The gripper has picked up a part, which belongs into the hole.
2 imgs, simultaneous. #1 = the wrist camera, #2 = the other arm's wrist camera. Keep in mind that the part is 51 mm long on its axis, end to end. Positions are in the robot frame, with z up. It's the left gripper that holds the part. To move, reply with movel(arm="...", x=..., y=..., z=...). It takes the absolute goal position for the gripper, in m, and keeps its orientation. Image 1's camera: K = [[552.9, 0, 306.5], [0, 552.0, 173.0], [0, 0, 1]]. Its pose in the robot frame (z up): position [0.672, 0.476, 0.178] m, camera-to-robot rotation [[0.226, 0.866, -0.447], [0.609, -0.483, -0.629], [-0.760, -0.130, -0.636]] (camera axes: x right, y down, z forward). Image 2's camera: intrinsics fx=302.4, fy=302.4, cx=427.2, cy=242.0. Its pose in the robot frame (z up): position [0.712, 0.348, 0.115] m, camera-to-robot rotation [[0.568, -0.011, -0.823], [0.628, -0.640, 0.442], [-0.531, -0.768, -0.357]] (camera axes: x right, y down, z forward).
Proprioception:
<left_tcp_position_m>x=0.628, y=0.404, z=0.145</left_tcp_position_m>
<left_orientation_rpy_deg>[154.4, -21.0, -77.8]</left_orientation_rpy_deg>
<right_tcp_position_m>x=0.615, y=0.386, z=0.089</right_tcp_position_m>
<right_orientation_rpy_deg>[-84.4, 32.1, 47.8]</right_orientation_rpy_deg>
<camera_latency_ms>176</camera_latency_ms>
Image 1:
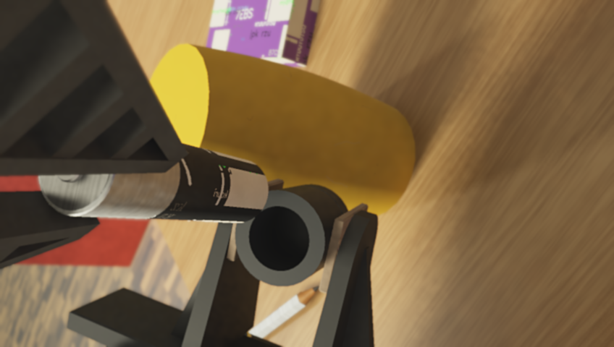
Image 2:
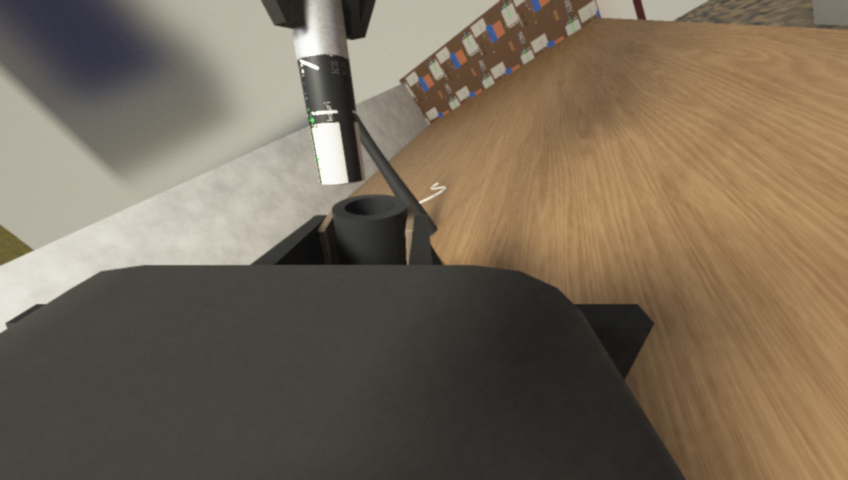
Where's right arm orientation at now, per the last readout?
[-84.4, 32.1, 47.8]

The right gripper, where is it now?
x=0.615, y=0.386, z=0.089

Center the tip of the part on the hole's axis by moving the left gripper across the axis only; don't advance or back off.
movel(arm="left", x=0.640, y=0.404, z=0.140)

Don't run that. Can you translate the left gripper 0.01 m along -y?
movel(arm="left", x=0.628, y=0.394, z=0.145)
